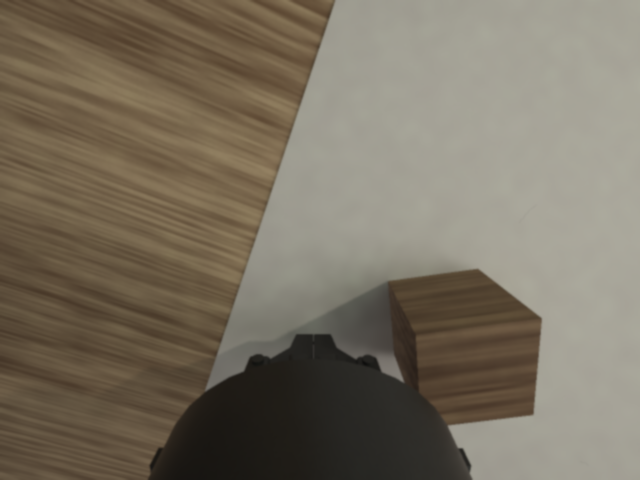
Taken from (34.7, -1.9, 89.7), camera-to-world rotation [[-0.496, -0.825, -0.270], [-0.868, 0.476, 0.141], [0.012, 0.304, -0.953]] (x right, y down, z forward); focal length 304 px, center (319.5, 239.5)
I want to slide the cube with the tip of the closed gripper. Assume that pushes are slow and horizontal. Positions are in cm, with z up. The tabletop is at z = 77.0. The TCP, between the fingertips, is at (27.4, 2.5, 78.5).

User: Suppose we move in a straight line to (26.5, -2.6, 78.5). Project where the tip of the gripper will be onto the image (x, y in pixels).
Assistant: (429, 313)

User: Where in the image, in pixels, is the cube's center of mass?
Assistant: (452, 340)

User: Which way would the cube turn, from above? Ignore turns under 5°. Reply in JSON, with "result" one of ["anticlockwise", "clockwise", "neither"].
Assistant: {"result": "clockwise"}
